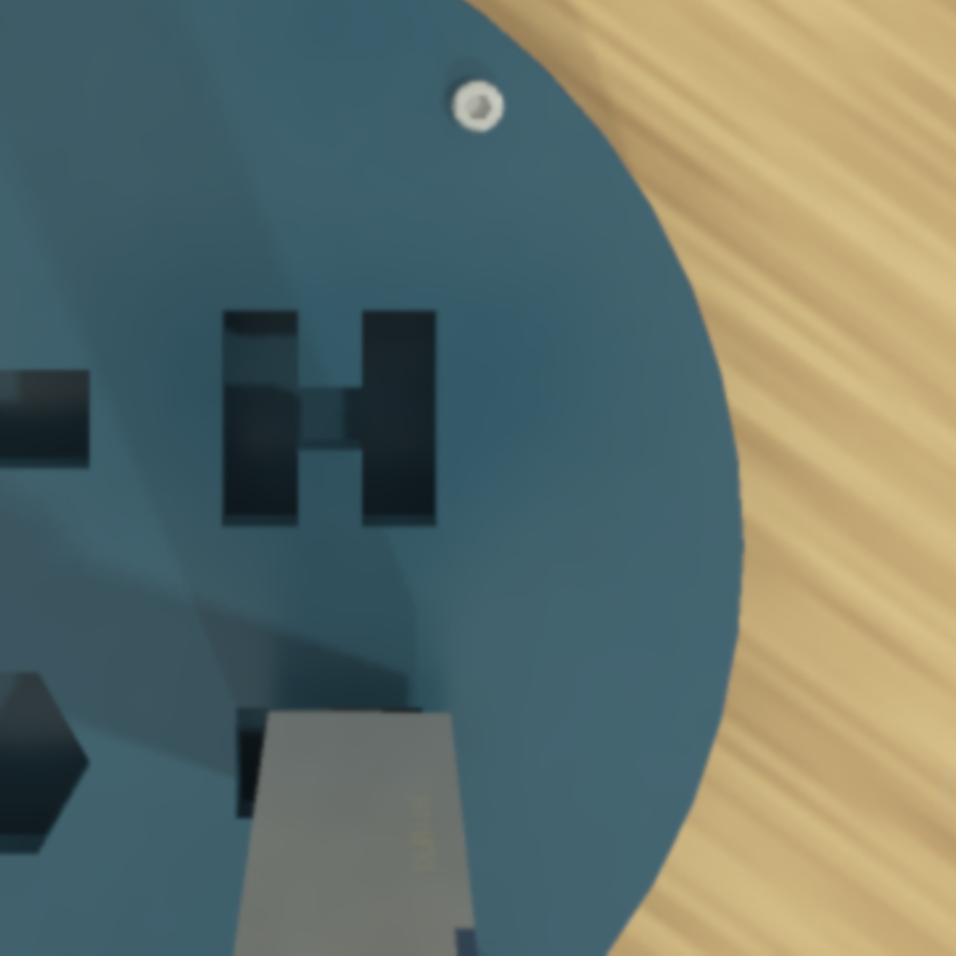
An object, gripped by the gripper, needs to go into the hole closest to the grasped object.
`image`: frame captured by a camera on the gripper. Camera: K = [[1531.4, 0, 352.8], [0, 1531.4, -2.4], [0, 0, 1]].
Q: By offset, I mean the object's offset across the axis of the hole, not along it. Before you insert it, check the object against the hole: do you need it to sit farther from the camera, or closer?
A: Farther

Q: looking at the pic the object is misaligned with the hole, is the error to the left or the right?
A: to the right

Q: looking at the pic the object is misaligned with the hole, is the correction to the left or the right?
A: to the left
